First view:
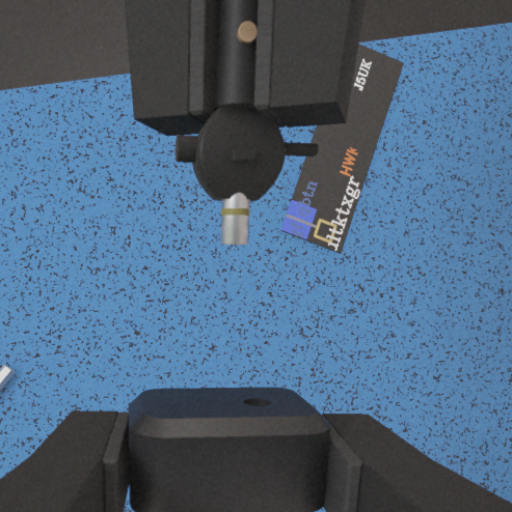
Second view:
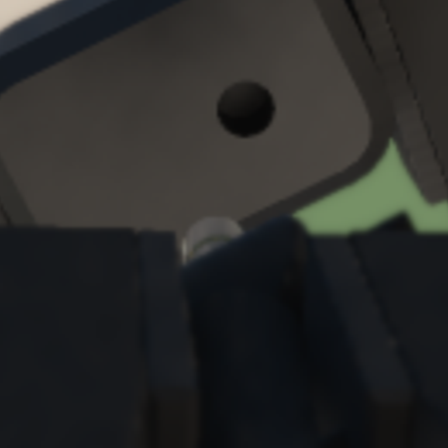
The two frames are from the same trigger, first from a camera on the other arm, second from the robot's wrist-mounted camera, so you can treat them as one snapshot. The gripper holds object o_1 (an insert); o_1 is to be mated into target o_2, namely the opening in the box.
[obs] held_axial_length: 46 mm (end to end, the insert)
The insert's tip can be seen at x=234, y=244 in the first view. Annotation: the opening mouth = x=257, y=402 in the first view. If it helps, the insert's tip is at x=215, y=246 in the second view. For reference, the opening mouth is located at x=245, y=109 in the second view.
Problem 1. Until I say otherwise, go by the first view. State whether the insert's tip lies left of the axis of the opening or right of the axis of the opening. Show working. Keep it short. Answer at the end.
Leading end at x=234, y=244, opening at x=257, y=402
Gap along the axis ≈ 26.7 mm
Pushed straight in, it lands at x=228, y=404
Its miss has a component of 28.3 px left
Scale that way ≈ 5.82 px/mm
Offset = 28.3 / 5.82 = 4.9 mm
Final answer: Left
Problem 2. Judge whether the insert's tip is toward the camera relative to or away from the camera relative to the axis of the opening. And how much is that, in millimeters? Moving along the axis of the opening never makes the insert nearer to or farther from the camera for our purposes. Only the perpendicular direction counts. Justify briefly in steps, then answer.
The first view: leading end at x=234, y=244, opening at x=257, y=402
The second view: leading end at x=215, y=246, opening at x=245, y=109
Let g be the gap along the axis, d the offset away from the first view's camera, and s the offset to the right in the first view
s ≈ -4.9 mm
In the first view it looks 25.1 mm out along the axis: 0.96 g + 0.27 d + 0.01 s = 25.1
In the second view it looks 8.3 mm out along the axis: 0.25 g - 0.96 d + 0.09 s = 8.3
Solving: g = 26.8 mm, d = -2.1 mm
Final answer: Toward, 2.1 mm
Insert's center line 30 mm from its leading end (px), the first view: x=241, y=36
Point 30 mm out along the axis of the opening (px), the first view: x=265, y=224
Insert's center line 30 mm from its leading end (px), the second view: x=252, y=426
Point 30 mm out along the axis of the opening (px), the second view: x=282, y=217
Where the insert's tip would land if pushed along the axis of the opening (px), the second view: x=194, y=145
